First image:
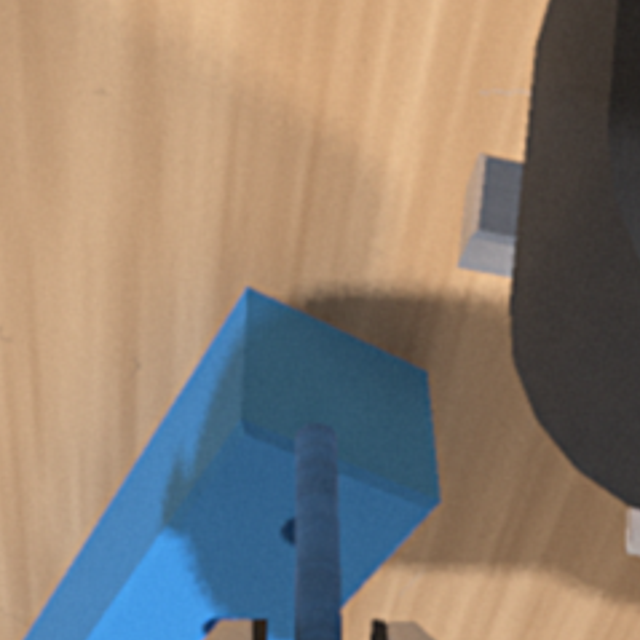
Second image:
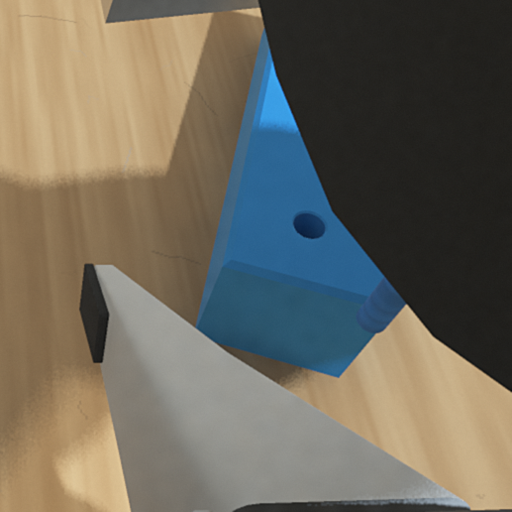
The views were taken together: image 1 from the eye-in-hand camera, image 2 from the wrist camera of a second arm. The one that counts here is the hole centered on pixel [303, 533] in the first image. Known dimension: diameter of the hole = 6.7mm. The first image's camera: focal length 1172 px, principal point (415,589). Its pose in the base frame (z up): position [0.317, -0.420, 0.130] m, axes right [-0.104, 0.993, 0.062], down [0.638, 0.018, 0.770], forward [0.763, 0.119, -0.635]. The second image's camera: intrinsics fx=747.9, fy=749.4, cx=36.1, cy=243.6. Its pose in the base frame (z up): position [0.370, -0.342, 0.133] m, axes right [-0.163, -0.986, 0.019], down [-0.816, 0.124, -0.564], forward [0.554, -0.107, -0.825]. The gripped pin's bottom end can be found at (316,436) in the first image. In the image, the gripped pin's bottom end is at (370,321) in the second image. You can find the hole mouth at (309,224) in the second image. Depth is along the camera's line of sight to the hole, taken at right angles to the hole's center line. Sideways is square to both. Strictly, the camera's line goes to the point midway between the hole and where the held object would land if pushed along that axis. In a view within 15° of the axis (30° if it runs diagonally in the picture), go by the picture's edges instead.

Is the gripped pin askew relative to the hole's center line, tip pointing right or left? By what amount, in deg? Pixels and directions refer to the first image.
0 deg
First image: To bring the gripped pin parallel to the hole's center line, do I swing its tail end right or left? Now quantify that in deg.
0 deg
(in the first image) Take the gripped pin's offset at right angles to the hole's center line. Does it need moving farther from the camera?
Yes.
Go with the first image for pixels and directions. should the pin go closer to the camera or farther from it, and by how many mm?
farther from the camera, 26.7 mm
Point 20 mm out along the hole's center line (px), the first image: (303,636)
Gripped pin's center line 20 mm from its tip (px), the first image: (317,548)
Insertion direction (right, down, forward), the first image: [-0.06, -0.77, 0.64]
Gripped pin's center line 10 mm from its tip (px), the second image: (393,293)
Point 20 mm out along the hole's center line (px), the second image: (344,162)
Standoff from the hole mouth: 6.9 mm
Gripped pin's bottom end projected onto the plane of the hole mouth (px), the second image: (356,338)
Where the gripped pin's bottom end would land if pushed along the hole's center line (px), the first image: (315,401)
